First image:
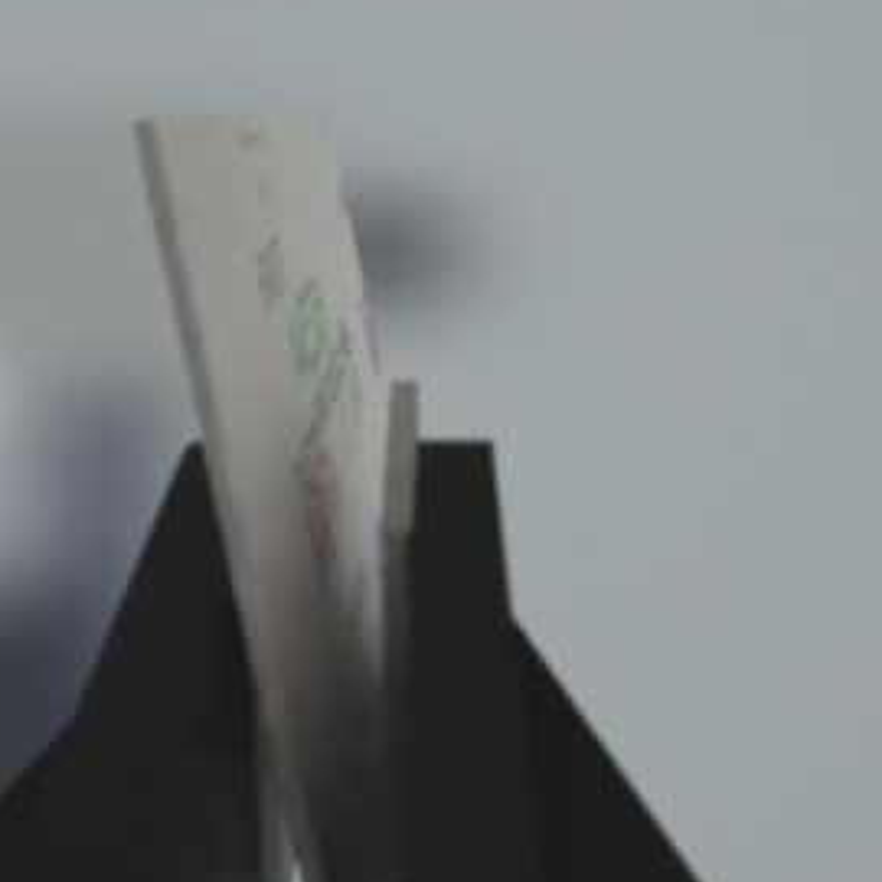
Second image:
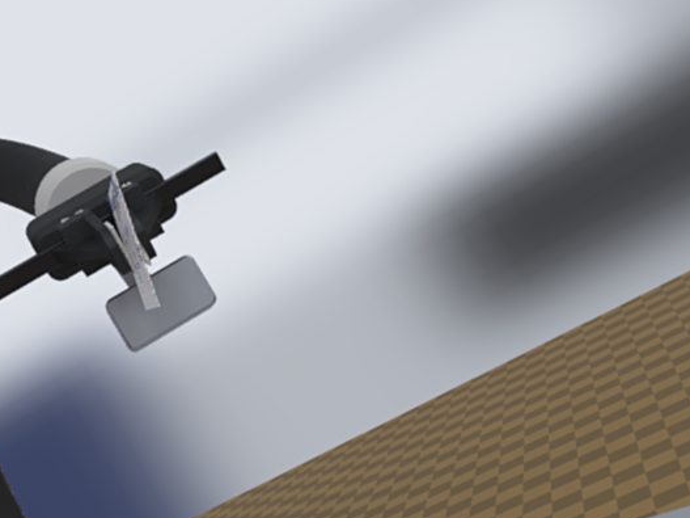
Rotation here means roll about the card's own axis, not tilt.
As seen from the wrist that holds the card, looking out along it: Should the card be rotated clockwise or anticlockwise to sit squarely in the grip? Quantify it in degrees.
12 degrees clockwise
